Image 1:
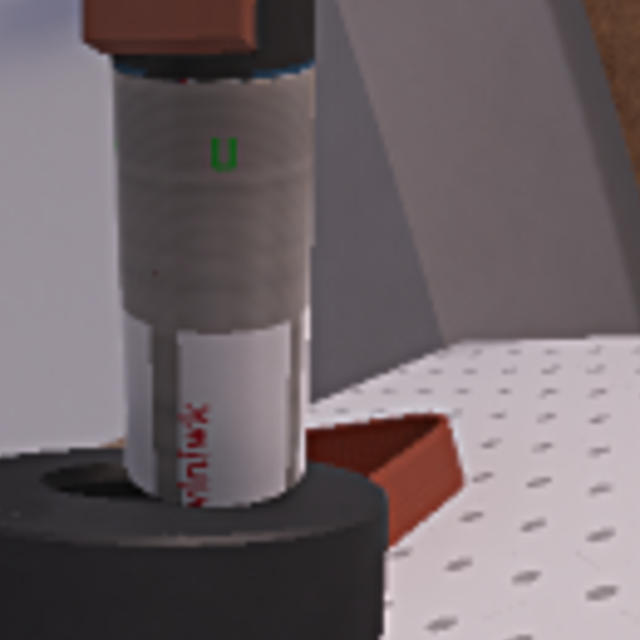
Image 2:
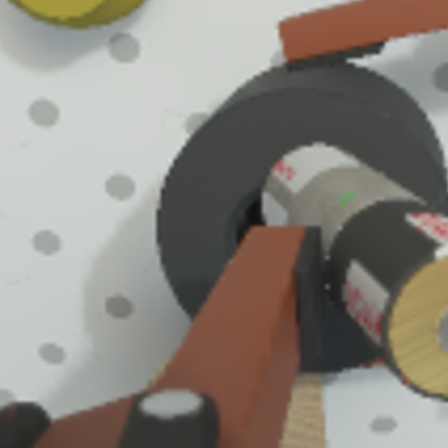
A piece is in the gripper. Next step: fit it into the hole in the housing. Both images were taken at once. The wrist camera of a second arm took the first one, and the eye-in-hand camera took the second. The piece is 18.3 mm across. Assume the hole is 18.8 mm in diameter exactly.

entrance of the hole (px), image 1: (142, 479)
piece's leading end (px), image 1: (215, 465)
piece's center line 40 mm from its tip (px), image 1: (212, 76)
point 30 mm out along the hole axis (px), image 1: (144, 199)
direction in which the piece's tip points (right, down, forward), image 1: [0.03, 0.85, 0.52]
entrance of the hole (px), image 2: (289, 245)
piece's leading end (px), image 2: (316, 199)
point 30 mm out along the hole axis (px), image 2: (268, 307)
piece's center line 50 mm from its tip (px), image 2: (417, 286)
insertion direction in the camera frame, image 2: [-0.04, -0.17, 0.98]
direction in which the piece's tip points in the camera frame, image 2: [-0.35, -0.13, 0.93]
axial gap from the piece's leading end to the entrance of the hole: 3 mm
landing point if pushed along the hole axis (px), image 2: (317, 195)
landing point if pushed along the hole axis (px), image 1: (215, 491)

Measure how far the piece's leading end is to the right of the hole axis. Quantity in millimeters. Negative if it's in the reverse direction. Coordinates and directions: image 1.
8

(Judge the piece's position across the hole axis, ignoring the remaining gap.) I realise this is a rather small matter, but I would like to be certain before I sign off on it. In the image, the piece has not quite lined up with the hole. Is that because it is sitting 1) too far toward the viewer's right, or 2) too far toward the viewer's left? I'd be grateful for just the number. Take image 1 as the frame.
1

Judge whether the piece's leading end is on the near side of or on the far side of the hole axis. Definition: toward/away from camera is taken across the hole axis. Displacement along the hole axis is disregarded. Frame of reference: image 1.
near side

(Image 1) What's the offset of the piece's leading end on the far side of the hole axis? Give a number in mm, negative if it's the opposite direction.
-7

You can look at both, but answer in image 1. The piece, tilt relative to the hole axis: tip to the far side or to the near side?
far side

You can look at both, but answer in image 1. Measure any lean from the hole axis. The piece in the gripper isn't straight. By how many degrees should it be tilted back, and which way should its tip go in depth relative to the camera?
18°, tip toward the camera

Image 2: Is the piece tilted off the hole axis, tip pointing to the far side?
yes
